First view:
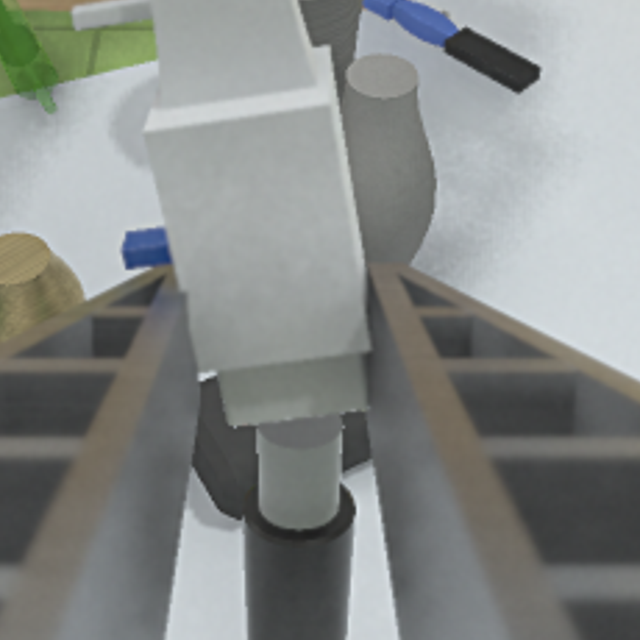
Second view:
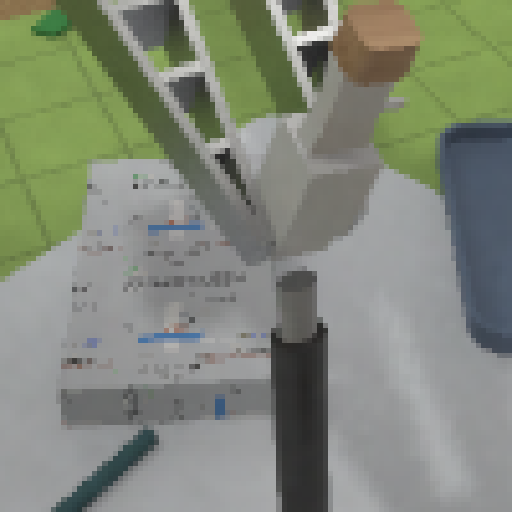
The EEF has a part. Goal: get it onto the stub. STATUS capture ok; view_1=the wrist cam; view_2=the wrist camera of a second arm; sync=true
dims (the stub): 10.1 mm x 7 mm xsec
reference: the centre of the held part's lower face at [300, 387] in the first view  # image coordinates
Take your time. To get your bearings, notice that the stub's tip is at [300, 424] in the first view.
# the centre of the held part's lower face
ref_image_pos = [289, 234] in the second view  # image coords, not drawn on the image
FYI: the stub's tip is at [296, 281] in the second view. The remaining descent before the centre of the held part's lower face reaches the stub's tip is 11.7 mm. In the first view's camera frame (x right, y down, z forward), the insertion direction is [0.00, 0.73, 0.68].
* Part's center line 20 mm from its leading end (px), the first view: [268, 225]
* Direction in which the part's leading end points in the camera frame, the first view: [0.17, 0.90, 0.41]
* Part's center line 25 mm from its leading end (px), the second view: [319, 169]
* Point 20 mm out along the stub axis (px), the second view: [294, 216]
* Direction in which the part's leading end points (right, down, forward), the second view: [-0.25, 0.68, 0.68]
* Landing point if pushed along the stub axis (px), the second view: [290, 271]
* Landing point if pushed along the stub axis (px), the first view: [299, 450]
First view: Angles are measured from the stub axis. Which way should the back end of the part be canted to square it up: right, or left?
It should be canted right.
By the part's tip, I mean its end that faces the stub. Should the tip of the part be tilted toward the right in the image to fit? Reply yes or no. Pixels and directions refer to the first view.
no
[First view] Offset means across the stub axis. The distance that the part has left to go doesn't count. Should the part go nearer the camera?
No
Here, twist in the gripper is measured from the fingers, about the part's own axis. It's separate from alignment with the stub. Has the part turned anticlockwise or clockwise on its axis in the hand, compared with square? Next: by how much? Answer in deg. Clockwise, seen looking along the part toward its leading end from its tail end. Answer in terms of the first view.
2° clockwise
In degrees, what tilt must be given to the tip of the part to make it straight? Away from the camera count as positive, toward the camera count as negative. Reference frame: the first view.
+18°
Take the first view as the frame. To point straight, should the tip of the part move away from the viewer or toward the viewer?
away
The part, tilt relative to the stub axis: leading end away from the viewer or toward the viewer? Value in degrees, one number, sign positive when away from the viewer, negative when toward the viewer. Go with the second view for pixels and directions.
13
